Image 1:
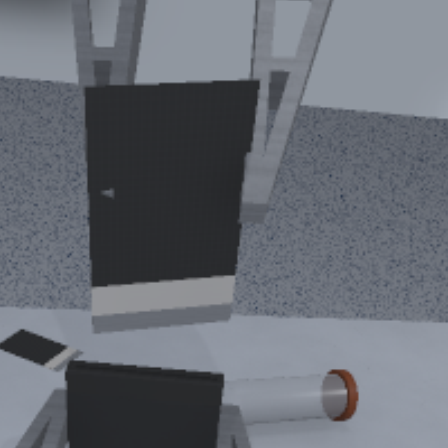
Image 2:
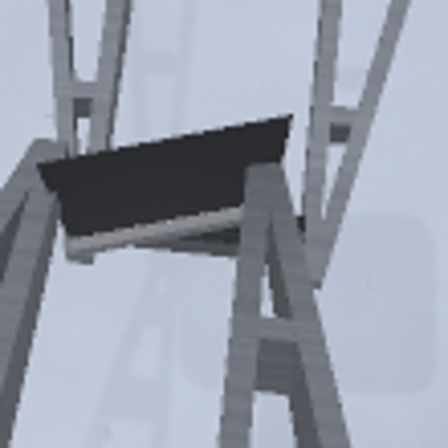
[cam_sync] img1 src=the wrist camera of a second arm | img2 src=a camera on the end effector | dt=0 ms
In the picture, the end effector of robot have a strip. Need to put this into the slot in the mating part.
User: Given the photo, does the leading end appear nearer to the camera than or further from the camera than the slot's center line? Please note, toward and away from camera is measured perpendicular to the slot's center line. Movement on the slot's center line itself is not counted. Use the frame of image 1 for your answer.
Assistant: Further
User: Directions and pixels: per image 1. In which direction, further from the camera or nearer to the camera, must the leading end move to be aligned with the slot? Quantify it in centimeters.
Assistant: 0.35 cm nearer
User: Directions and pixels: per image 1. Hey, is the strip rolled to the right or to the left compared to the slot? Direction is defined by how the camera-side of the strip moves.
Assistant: Right
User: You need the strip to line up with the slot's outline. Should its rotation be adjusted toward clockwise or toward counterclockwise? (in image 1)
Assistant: It should be adjusted toward clockwise.
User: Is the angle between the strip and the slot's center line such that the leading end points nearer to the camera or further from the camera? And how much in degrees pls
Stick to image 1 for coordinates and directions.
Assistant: 6° further
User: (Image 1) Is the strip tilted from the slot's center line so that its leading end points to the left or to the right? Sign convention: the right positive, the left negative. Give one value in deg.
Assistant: 1
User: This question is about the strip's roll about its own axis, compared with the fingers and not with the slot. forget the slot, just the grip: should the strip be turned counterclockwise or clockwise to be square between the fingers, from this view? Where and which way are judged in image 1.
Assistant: clockwise
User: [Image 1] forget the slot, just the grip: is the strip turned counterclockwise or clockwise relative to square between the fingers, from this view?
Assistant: counterclockwise
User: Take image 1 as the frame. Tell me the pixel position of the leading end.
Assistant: (162, 326)
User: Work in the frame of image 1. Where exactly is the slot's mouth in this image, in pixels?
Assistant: (145, 371)
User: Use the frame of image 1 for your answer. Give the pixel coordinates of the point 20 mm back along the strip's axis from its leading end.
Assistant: (166, 229)
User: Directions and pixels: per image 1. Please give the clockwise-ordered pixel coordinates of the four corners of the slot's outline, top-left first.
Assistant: (75, 363), (216, 376), (215, 379), (74, 366)
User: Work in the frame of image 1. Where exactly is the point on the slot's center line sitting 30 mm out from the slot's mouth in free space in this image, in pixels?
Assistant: (151, 220)
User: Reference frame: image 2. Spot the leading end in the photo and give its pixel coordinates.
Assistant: (172, 236)
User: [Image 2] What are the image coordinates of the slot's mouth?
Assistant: (196, 220)
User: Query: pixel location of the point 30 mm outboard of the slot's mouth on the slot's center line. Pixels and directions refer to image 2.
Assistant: (191, 185)
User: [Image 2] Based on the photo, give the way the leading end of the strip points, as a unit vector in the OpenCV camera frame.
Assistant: [0.05, 0.22, 0.97]
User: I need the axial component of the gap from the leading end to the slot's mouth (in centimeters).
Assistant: 0.81
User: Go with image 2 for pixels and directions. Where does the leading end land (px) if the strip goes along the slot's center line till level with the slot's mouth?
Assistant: (174, 243)
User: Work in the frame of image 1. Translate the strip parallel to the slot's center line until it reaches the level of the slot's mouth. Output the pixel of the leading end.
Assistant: (160, 362)
